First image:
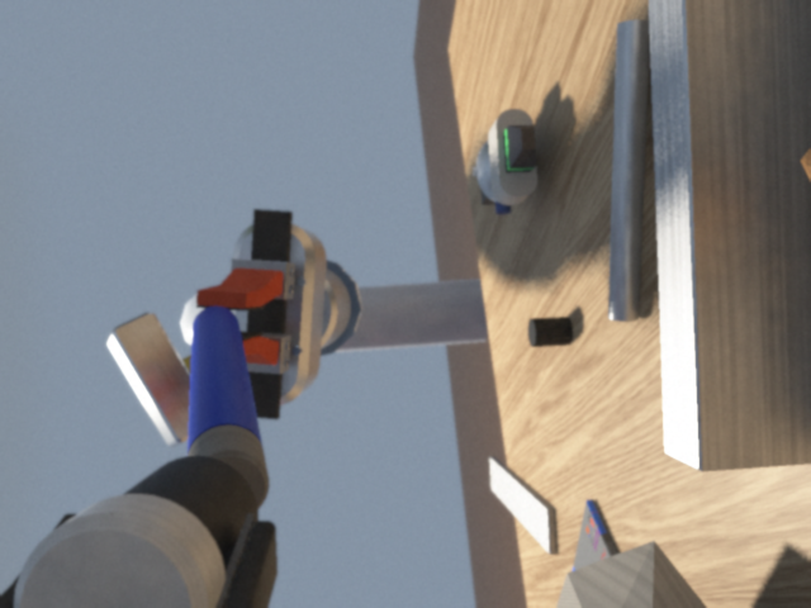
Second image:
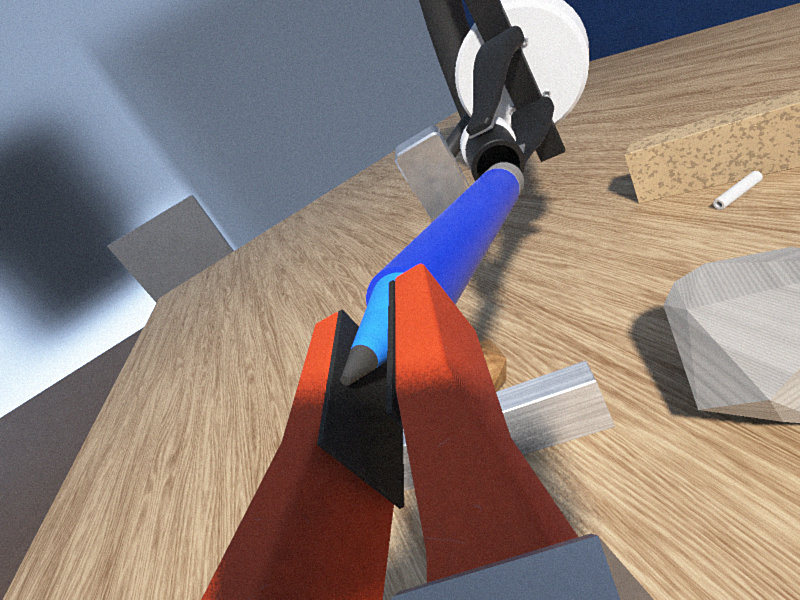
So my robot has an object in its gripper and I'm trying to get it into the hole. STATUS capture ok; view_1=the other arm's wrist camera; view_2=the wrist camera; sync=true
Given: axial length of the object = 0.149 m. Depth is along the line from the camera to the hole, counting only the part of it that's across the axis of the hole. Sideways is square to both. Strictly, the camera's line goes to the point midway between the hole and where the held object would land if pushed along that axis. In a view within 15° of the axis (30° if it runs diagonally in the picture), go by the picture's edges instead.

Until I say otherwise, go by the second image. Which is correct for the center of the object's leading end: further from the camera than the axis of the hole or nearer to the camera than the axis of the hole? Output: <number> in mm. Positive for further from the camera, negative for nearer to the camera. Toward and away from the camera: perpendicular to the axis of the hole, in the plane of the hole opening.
+2.2

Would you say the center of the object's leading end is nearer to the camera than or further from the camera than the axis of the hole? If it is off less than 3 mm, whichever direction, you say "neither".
neither

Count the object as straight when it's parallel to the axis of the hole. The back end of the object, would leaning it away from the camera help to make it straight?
Yes

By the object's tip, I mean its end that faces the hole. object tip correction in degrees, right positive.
-12.7

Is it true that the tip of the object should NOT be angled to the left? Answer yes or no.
no
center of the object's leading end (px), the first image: (228, 490)
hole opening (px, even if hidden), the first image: (197, 516)
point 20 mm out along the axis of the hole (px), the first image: (226, 485)
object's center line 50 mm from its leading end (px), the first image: (221, 400)
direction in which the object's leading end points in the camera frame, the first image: [0.28, 0.24, -0.93]
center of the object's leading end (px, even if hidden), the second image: (503, 182)
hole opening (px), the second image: (498, 166)
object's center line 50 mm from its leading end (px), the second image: (479, 213)
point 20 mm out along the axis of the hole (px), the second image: (506, 182)
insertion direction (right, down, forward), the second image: [0.02, -0.57, 0.82]
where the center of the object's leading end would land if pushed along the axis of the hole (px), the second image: (498, 171)
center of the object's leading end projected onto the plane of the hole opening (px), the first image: (209, 511)
